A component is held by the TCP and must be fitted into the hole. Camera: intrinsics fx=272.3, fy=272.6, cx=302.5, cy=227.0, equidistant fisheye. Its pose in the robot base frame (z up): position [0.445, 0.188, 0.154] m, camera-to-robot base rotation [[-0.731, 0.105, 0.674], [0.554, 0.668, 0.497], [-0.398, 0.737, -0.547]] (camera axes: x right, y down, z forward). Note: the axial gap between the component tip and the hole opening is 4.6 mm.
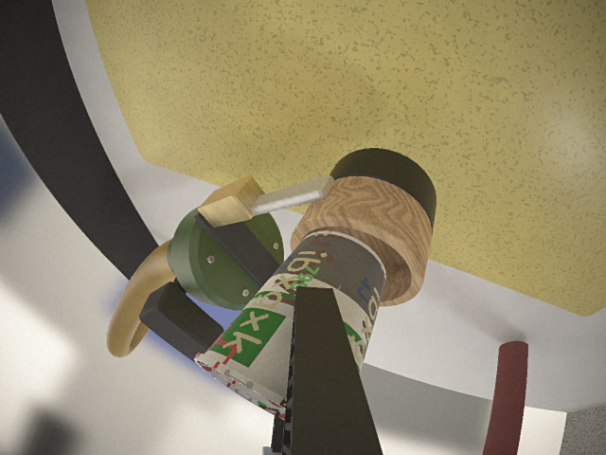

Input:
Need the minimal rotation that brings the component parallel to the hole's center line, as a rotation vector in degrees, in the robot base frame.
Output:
[-5, 2, 0]
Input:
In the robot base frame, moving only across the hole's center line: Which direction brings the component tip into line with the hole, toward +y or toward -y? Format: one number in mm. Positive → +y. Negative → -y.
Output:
7
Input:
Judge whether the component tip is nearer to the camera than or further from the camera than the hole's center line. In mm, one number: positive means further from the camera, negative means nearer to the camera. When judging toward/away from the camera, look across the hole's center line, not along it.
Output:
-5
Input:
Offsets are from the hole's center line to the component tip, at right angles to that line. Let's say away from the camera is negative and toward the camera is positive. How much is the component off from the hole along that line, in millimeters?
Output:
+5 mm
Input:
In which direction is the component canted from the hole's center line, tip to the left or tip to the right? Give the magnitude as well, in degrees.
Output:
2 degrees right
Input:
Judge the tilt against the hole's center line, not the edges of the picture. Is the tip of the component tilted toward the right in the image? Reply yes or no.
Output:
yes
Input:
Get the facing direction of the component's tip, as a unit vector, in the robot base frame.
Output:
[0.04, 0.15, -0.99]
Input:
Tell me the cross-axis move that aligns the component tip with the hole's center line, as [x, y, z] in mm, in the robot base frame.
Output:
[-0.5, 7.1, 0.4]
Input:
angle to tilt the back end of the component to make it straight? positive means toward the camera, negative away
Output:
-5°
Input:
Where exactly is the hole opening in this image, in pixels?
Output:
[353, 269]
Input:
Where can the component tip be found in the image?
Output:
[340, 267]
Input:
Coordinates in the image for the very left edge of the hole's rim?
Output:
[299, 246]
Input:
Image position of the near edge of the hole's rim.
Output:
[369, 234]
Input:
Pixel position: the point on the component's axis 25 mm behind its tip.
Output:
[313, 318]
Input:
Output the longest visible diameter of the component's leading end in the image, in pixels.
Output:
93
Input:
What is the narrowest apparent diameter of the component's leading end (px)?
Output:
57
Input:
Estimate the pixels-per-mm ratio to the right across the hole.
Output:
2.4
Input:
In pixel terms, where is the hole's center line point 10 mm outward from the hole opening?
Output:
[345, 288]
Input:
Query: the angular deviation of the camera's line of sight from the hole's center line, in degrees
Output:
57
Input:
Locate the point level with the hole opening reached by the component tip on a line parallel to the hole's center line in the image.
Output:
[344, 258]
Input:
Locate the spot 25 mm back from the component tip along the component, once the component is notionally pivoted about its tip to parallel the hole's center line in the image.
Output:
[315, 321]
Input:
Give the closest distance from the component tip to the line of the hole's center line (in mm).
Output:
7
